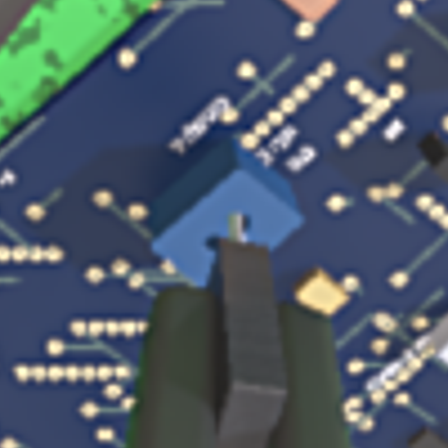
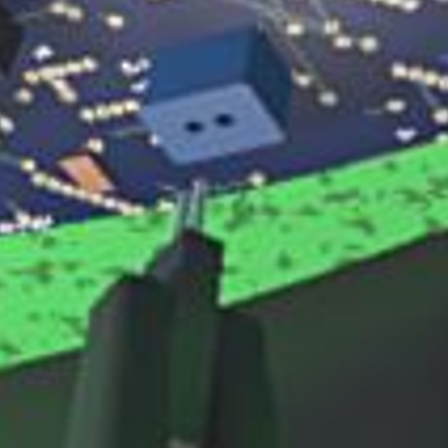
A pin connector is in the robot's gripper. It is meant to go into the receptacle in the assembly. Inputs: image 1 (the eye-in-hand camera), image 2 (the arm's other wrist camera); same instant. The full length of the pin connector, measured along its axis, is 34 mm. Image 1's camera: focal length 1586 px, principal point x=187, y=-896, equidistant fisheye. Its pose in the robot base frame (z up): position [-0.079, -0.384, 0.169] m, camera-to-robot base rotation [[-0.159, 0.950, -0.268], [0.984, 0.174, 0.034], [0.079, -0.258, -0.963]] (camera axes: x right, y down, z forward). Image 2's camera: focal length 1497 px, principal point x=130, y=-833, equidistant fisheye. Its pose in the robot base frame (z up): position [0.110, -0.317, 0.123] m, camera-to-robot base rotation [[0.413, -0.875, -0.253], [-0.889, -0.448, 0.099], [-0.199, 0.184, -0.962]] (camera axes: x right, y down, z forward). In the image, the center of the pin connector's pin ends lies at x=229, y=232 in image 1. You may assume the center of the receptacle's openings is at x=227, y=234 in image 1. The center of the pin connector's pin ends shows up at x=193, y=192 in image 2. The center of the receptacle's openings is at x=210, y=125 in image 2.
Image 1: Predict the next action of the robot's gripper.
Swing the pin connector's rear end 4.3° to the right and 2.7° nearer to the camera, pivoting on its leading end. Twist it 31.8° clockwise, as seen from its rear end. Move the pin connector 3.6 mm further from the camera. Then slide it straight in.
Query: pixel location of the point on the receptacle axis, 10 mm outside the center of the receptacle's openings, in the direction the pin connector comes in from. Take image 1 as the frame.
x=237, y=275
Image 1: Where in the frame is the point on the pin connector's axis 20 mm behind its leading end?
x=239, y=335
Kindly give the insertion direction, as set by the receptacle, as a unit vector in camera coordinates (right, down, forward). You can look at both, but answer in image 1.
[-0.08, 0.26, 0.96]
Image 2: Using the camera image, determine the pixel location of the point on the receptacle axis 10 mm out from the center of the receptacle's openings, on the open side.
x=193, y=193
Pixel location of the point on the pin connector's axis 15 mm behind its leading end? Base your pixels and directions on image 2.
x=178, y=299
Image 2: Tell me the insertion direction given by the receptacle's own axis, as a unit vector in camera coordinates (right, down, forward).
[0.20, -0.18, 0.96]
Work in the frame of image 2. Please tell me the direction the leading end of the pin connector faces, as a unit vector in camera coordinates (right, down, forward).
[0.12, -0.14, 0.98]
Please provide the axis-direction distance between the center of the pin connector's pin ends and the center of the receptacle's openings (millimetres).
6.9
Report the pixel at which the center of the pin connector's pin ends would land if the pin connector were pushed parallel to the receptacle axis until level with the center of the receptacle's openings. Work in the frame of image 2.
x=204, y=145
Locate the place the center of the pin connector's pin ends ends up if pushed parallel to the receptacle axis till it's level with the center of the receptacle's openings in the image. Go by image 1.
x=222, y=205
